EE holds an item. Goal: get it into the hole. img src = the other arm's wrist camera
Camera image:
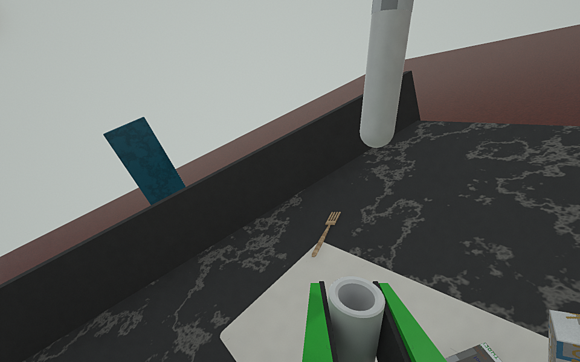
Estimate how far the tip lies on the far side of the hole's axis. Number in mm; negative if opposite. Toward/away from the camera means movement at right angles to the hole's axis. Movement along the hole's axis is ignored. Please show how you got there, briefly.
Tip at (374, 146), hole at (356, 294)
Gap along the axis ≈ 34.7 mm
Pushed straight in, it lands at (361, 257)
Its miss has a component of 36.4 px away from the camera
Scale that way ≈ 2.34 px/mm
Offset = 36.4 / 2.34 = 15.6 mm
=> +15.6

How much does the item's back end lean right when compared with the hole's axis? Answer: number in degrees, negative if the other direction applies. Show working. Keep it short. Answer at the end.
Tip at (374, 146)
30 mm back along its center line: (391, 13)
If it were straight, that would be at (391, 13)
The difference has a component of 0.2 px right
At about 4.86 px/mm, that's 0.2 / 4.86 = 0.0 mm
Its back end leans asin(0.0 / 30) = 0° that way
=> 0

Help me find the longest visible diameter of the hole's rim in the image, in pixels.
38 px

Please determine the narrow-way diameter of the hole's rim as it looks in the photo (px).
26 px

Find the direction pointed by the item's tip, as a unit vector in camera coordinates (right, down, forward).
[0.00, 0.93, 0.36]
